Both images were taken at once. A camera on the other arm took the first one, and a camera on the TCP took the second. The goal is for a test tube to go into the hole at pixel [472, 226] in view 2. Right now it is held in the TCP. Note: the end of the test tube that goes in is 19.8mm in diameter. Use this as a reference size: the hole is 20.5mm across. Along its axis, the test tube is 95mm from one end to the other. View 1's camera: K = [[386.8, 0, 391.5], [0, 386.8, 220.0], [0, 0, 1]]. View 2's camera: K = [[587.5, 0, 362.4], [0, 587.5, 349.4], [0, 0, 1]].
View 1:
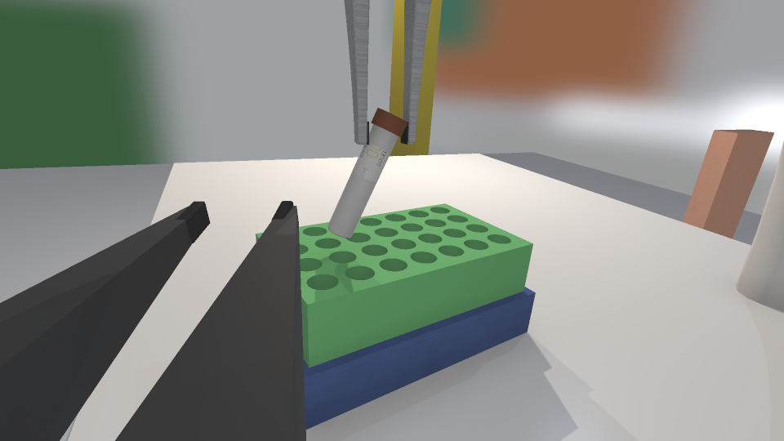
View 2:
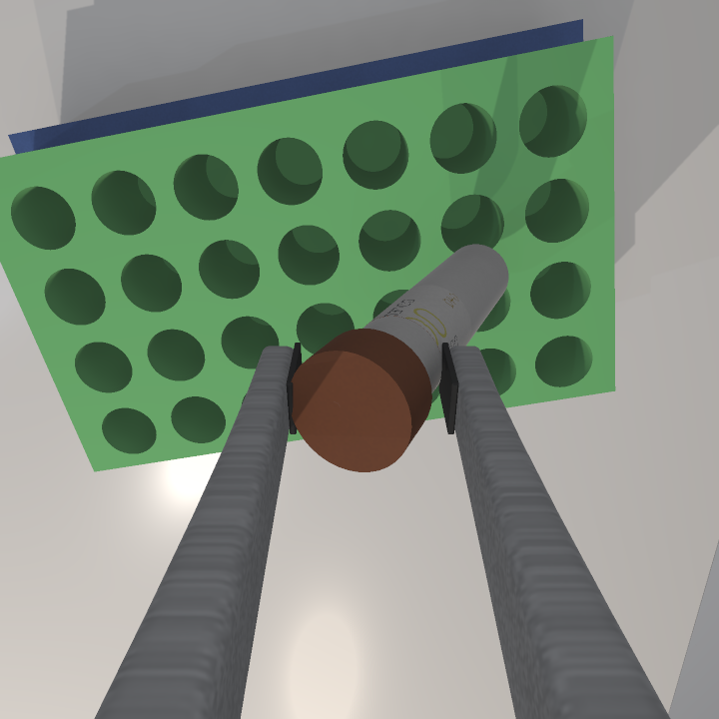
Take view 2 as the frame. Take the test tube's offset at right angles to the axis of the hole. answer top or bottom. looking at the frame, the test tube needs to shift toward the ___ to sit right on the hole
top
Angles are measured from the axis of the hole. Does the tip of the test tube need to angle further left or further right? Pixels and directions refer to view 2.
Further left
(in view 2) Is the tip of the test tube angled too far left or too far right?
Too far right
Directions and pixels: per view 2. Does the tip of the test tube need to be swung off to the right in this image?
No.
